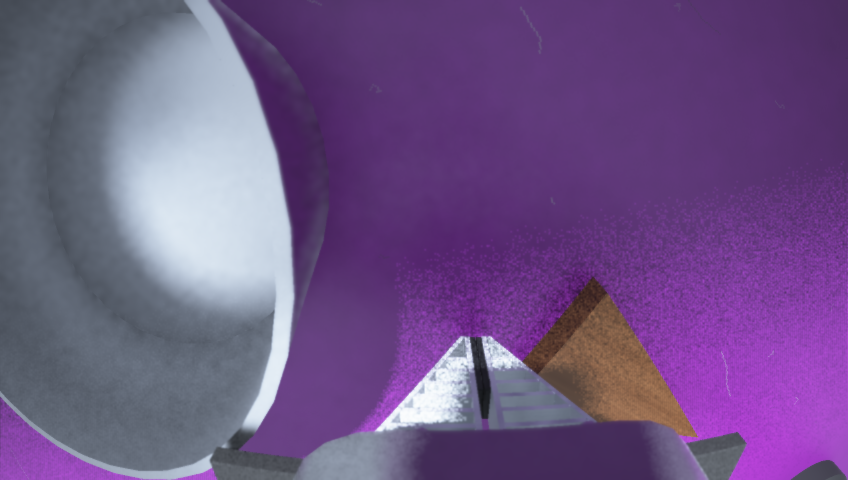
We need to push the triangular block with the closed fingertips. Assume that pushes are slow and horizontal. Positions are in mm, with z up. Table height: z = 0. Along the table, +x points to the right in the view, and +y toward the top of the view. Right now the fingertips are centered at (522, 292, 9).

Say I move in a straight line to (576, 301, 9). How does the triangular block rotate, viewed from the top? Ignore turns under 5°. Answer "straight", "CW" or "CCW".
CW

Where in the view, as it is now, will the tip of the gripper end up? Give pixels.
(624, 323)

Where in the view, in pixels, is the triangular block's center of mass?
(608, 377)

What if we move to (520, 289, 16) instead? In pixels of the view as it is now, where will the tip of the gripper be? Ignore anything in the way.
(471, 368)
